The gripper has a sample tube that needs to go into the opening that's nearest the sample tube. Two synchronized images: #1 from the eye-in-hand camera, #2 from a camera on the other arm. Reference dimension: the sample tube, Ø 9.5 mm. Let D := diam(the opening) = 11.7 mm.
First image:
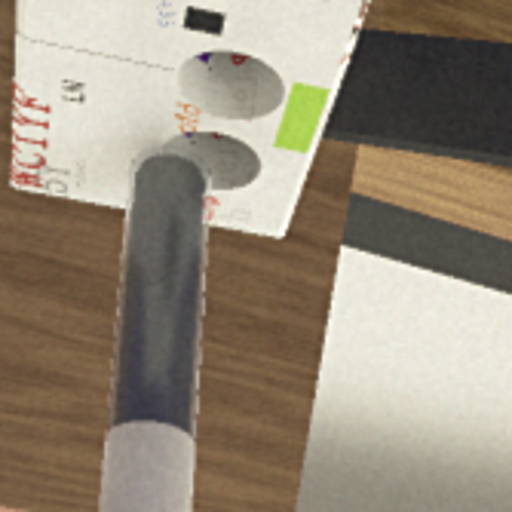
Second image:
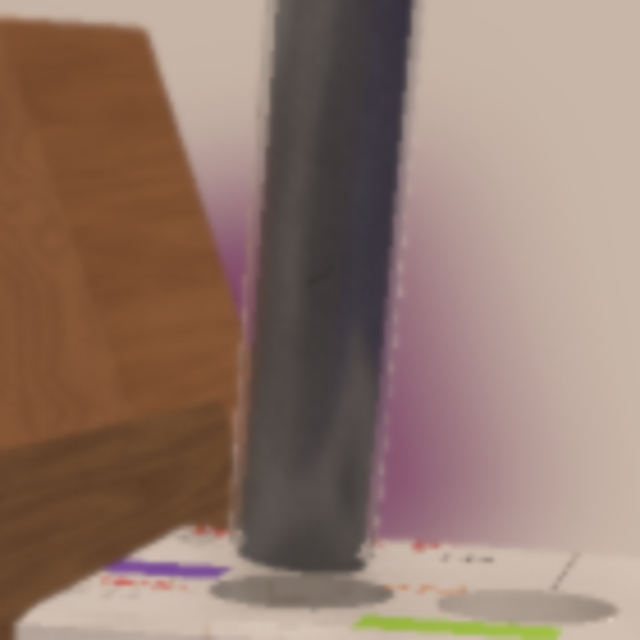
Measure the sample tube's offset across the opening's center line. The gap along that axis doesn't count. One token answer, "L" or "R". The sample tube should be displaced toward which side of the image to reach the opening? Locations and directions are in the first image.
R
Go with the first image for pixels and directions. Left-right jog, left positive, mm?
-4 mm
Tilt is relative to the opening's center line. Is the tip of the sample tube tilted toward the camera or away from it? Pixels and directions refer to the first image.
away
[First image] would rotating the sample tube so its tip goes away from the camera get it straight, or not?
no
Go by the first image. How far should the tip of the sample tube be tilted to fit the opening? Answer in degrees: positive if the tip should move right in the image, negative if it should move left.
+2°
